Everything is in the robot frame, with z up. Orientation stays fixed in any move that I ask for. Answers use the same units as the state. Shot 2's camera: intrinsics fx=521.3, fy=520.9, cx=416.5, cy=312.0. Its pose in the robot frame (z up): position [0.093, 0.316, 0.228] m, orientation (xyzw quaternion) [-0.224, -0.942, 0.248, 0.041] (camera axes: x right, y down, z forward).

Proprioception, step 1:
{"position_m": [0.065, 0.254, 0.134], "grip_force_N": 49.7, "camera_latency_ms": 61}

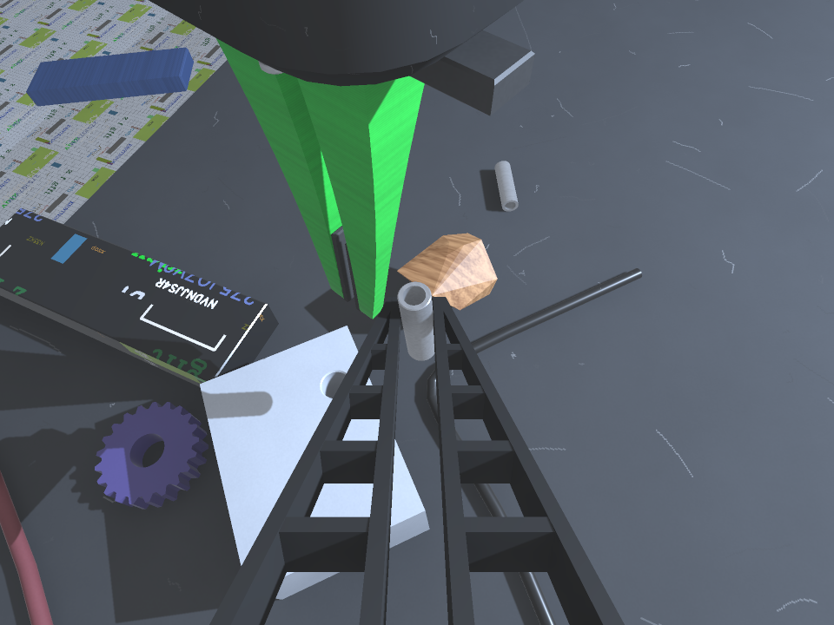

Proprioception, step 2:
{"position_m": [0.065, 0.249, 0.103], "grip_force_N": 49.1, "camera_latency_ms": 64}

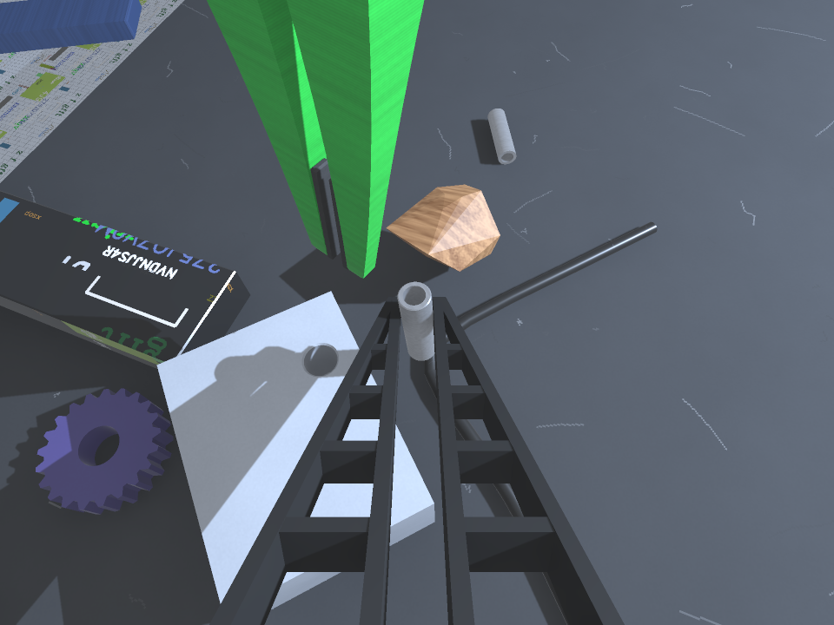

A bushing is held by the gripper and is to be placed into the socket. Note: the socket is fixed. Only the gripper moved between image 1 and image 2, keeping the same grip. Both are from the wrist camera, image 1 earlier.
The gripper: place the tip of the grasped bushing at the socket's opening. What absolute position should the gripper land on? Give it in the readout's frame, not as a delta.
[0.094, 0.235, 0.096]
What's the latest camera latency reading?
64 ms
